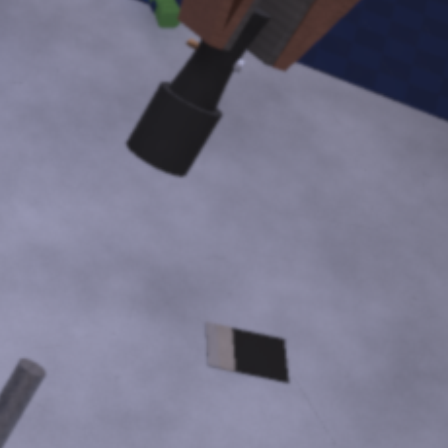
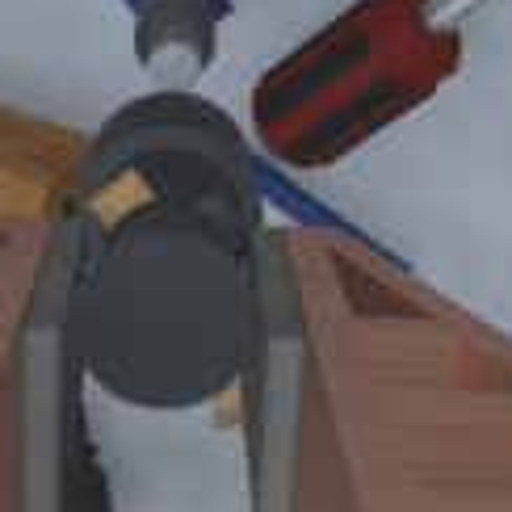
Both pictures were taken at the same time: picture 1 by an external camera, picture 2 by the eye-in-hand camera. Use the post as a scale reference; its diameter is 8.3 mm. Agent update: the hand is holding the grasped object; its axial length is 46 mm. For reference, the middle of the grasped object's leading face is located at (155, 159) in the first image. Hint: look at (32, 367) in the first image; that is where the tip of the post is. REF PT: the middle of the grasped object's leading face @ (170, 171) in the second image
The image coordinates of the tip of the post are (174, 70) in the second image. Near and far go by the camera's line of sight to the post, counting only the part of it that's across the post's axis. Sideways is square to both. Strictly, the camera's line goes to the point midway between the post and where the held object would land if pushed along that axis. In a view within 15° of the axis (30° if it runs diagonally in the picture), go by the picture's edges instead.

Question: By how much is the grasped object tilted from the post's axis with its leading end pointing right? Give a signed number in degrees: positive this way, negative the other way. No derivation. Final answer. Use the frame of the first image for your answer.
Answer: 0
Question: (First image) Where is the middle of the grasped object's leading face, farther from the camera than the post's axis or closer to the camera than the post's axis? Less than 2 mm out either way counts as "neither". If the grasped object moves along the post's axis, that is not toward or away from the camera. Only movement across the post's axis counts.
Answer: neither
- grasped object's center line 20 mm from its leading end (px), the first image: (194, 93)
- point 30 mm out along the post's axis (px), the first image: (84, 280)
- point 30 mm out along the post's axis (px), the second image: (172, 105)
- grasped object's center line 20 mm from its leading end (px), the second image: (168, 223)
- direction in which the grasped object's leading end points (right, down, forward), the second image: [0.01, -0.25, 0.97]
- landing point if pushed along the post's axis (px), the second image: (174, 69)
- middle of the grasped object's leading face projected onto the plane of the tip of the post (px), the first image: (32, 367)
